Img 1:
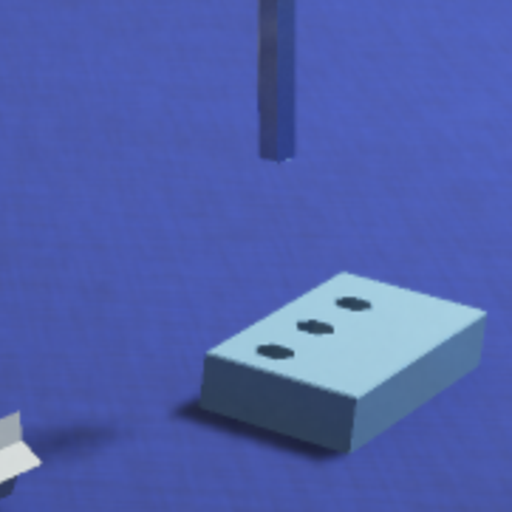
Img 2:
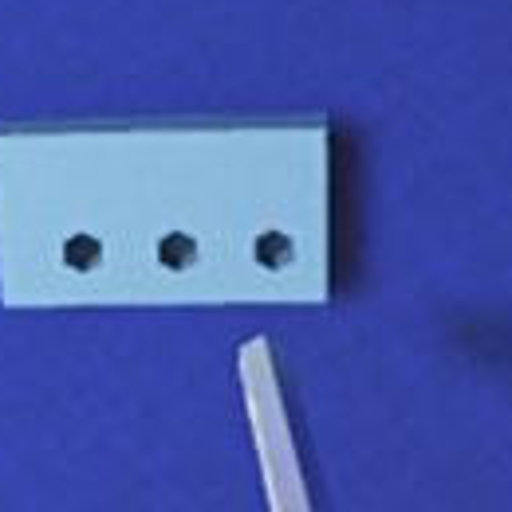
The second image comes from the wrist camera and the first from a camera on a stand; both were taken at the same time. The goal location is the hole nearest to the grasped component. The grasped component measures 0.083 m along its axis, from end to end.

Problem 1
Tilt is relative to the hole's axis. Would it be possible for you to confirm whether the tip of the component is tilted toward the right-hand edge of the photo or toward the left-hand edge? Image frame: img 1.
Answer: It is tilted toward the right-hand edge.

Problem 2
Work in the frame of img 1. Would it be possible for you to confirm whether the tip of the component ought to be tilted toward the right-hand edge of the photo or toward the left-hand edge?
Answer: It ought to be tilted toward the left-hand edge.

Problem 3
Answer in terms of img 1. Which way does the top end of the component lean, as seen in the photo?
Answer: Left

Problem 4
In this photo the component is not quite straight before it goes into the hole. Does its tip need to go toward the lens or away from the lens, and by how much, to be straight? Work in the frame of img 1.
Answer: Toward the lens, 7.2°

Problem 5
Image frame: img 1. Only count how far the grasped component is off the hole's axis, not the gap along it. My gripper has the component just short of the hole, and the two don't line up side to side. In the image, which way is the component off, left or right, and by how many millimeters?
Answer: Left, 3.4 mm

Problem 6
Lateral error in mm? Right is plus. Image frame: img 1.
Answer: -3.4 mm

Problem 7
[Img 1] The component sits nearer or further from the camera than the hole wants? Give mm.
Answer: Further, 1.6 mm.
